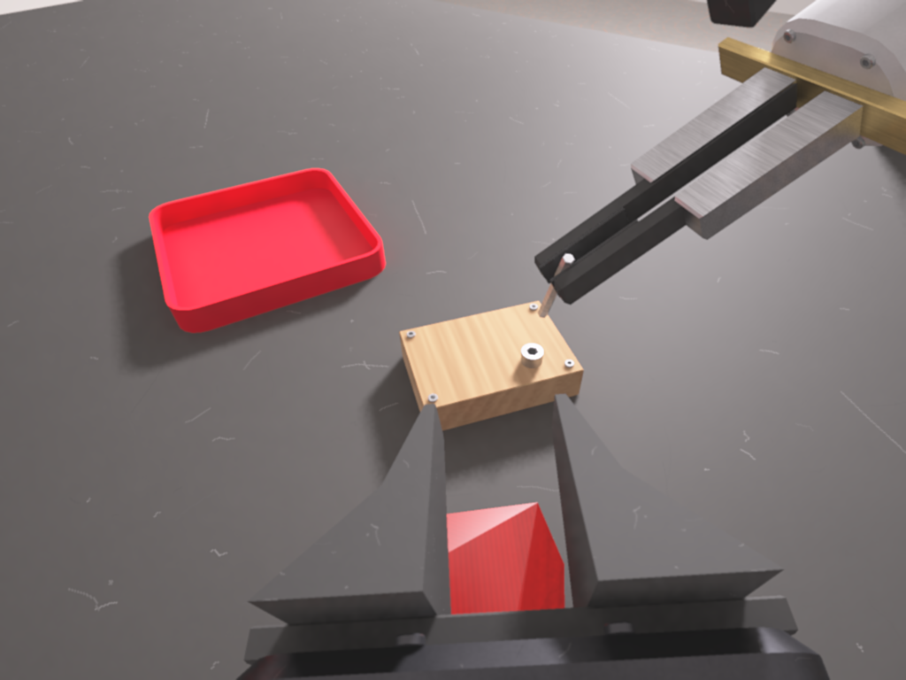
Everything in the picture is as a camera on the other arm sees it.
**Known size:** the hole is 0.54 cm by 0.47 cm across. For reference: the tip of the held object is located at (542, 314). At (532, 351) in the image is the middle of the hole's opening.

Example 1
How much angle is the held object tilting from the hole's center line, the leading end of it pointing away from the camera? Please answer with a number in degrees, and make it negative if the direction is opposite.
18

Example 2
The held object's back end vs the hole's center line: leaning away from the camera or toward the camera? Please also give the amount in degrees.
toward, 18°

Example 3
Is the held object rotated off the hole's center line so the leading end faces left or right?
left

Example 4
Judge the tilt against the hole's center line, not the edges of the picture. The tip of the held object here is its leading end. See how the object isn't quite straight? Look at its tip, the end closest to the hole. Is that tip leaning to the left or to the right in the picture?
Left

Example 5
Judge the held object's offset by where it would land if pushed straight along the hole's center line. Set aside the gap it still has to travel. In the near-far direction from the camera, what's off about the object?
It's too far from the camera.

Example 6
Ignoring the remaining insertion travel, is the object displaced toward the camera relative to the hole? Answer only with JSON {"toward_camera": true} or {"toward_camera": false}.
{"toward_camera": false}

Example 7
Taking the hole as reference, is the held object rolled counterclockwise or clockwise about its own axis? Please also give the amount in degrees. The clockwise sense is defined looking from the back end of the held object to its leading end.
Hard to tell from this view: probably between 19° clockwise and 15° counterclockwise. I'd look again from closer, or from another side.

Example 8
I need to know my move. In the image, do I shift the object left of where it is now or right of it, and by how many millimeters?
Left of it, 2.8 mm

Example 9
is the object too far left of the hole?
no
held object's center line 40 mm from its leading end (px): (565, 265)
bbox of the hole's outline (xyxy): [527, 347, 537, 354]
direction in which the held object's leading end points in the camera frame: [-0.10, 0.45, 0.88]
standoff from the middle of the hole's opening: 22.8 mm
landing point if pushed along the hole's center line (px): (538, 348)
